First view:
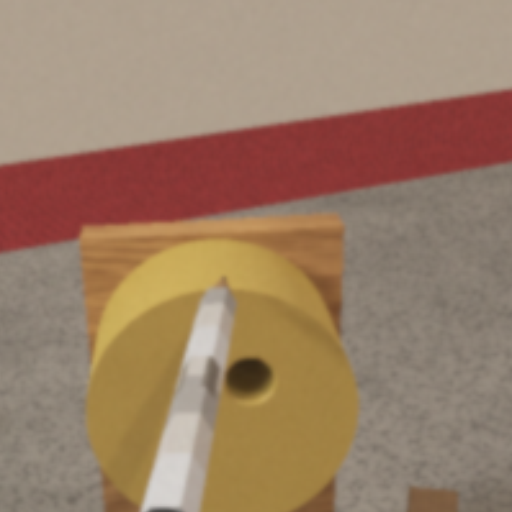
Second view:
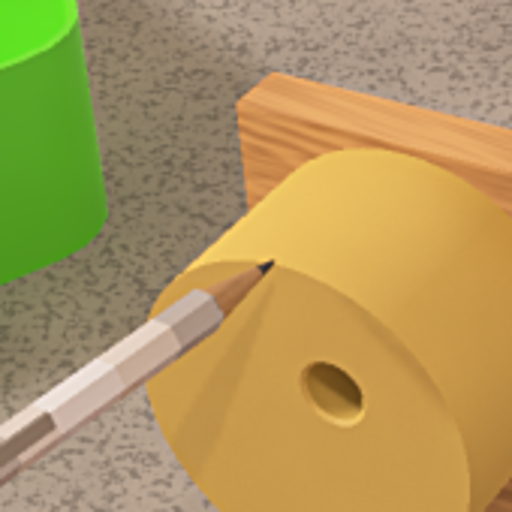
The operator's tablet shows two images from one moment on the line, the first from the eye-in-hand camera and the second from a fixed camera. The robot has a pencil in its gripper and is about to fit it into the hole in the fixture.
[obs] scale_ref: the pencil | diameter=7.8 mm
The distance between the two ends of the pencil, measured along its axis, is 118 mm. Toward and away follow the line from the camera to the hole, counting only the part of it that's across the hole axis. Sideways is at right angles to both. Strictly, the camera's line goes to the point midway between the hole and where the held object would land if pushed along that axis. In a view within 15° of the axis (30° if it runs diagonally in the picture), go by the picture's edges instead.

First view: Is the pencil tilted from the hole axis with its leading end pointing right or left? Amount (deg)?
right, 7°
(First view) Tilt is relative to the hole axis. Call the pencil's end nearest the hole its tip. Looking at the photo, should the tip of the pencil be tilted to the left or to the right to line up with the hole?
To the left.
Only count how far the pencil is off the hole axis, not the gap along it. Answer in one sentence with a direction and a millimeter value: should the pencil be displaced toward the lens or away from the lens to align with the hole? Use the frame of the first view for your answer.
It should be displaced 29.7 mm away from the lens.
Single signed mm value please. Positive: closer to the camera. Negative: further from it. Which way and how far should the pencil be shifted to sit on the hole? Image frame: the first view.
-29.7
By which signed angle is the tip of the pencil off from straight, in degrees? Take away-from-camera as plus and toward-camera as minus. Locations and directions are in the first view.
+2°
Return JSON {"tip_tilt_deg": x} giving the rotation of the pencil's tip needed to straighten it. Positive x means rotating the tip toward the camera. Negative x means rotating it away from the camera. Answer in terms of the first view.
{"tip_tilt_deg": 2}
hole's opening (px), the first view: [250, 381]
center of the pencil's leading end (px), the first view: [224, 277]
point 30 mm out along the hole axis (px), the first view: [260, 439]
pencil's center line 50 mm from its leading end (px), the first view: [204, 362]
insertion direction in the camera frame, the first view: [0.04, -0.44, 0.90]
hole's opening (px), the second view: [332, 394]
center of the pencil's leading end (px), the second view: [273, 261]
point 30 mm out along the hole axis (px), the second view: [237, 492]
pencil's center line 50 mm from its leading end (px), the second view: [66, 409]
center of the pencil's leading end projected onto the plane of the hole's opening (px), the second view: [288, 247]
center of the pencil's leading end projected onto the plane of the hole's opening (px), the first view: [223, 271]
